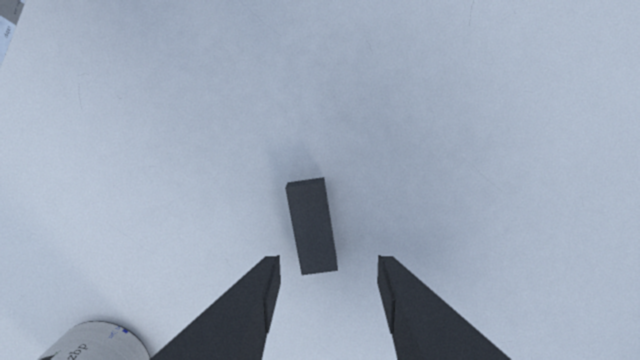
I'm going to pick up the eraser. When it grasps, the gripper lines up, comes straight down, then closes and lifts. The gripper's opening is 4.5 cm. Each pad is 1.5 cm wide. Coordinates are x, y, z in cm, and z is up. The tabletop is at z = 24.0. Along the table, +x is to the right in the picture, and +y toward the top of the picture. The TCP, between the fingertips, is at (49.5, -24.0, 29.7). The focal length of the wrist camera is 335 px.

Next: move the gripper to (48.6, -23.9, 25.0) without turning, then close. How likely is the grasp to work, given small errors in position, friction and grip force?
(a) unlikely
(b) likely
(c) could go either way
c
